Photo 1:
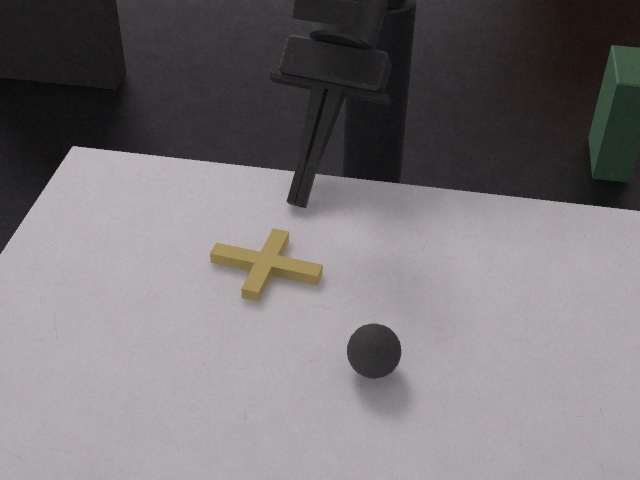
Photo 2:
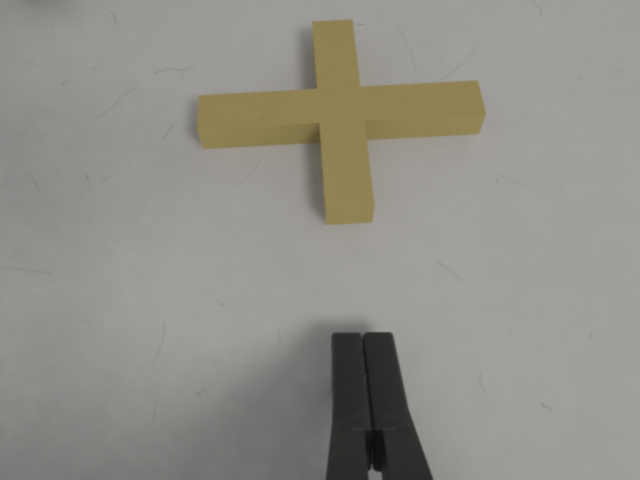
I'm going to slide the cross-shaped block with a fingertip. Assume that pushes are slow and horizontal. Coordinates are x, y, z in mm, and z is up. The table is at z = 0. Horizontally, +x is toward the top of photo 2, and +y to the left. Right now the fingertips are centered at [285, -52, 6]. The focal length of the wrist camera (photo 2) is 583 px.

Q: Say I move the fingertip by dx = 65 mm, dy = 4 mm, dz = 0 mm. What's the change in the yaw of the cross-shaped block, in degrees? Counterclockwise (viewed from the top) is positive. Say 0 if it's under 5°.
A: 0

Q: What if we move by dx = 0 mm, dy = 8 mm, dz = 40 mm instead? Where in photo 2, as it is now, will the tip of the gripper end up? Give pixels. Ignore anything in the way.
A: [336, 299]

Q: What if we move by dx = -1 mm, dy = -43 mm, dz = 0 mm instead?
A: [509, 352]
